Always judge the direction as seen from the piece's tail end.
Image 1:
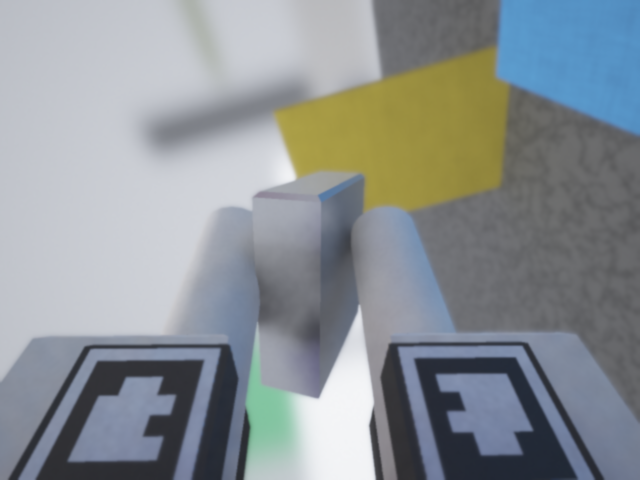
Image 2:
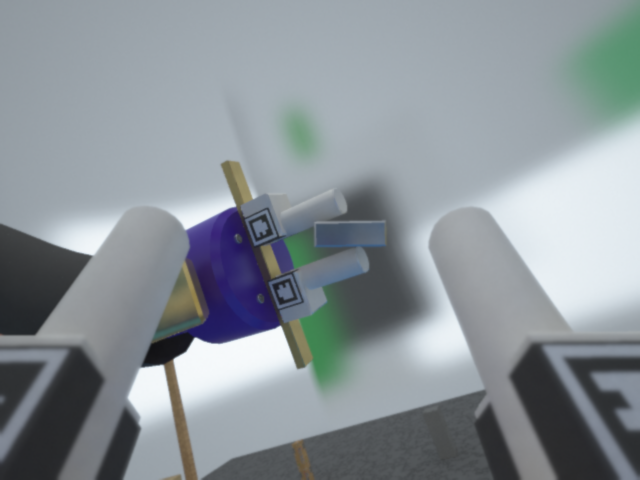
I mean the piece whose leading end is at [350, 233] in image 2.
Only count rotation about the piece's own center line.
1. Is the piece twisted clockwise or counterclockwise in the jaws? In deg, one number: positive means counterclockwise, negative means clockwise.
20.1
